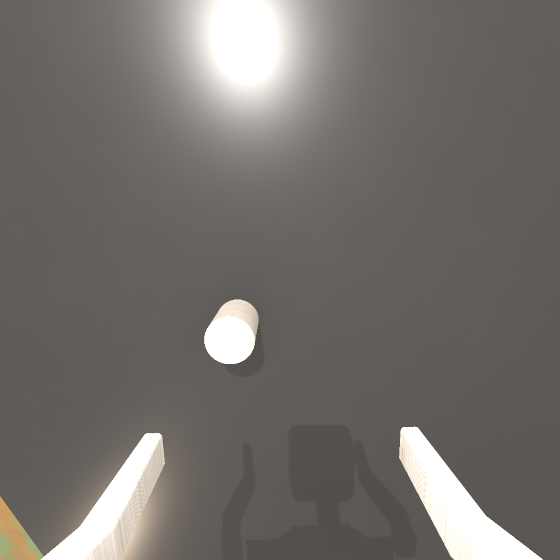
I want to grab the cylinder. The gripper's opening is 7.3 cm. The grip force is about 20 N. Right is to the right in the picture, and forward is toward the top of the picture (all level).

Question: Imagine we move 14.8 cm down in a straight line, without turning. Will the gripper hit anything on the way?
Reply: Yes.
